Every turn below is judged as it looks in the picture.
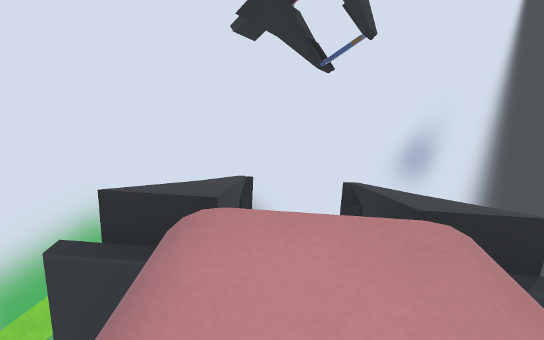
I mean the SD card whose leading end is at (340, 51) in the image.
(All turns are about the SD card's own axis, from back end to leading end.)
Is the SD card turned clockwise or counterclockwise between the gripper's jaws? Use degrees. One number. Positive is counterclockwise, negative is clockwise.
-5
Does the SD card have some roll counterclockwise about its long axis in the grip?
no
